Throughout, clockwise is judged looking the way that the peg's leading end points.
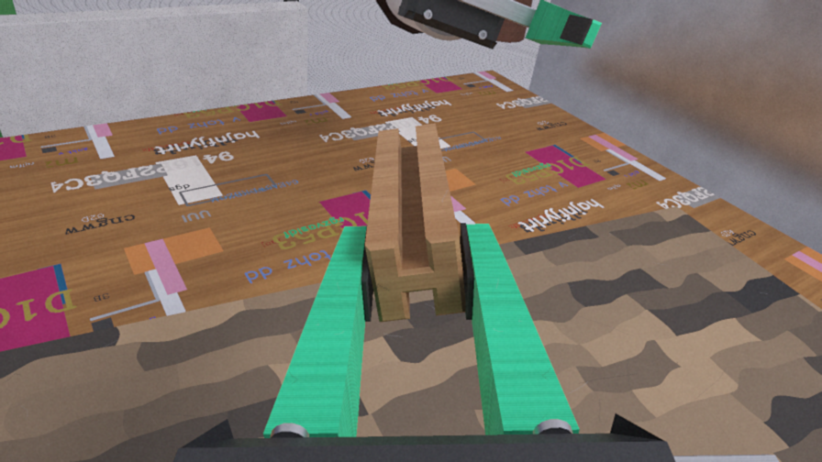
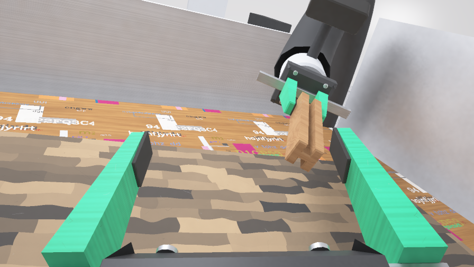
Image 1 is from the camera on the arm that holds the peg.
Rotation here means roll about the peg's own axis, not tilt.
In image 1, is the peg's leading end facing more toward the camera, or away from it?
Away
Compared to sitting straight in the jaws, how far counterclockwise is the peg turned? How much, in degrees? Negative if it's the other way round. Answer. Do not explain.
6
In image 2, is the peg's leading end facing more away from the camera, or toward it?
Toward
